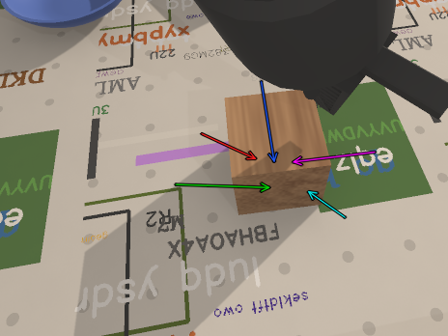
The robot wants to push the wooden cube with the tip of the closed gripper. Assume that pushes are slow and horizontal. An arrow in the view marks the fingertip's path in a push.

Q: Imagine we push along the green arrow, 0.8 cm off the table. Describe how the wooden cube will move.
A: It slides, and turns counterclockwise by about 30° (seen from above).
